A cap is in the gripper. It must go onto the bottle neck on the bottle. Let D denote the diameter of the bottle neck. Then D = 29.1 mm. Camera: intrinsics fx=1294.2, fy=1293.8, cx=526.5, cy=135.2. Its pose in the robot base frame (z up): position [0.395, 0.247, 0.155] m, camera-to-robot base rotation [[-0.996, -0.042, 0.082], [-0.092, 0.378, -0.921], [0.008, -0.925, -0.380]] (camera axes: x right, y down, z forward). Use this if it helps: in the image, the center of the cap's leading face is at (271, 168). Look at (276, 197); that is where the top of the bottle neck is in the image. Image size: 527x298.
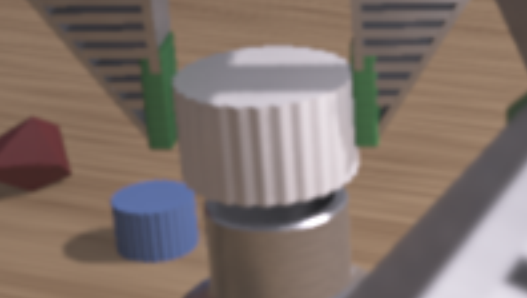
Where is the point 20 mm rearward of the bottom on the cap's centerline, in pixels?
(264, 75)
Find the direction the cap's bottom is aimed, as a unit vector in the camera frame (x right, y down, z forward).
[-0.01, 0.92, 0.38]
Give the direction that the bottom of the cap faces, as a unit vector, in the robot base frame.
[0.00, 0.00, -1.00]
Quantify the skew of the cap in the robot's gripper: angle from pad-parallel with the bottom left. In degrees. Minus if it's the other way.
0.0
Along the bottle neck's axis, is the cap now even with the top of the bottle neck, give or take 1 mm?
no
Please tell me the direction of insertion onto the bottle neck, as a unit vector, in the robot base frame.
[0.00, 0.00, -1.00]
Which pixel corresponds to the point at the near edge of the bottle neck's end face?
(278, 226)
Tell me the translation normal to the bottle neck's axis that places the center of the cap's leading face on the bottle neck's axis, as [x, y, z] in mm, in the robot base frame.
[-0.8, 0.6, 0.0]
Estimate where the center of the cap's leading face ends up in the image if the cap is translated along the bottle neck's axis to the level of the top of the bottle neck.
(273, 195)
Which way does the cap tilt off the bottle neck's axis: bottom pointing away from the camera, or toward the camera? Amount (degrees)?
away, 0.2°
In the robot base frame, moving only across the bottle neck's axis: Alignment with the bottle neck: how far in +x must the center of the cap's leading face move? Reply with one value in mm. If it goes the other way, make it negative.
-0.8
